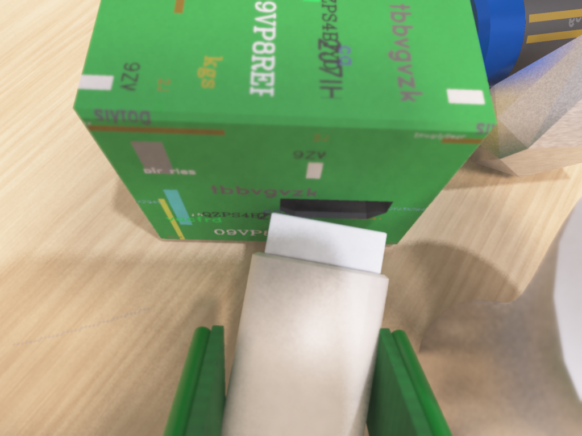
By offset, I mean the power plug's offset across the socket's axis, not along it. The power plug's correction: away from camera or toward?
Away from the camera.
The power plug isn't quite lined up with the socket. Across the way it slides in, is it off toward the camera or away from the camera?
toward
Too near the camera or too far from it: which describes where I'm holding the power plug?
Too near the camera.
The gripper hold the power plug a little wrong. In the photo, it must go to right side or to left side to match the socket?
Right side
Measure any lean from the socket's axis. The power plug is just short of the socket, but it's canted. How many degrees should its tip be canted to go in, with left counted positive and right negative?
+11°
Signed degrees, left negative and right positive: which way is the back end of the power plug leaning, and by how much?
-11°
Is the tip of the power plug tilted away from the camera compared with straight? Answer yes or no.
no
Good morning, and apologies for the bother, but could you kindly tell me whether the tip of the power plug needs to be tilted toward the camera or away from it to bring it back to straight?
Away
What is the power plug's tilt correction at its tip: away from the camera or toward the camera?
The tip needs 18° away from the camera.
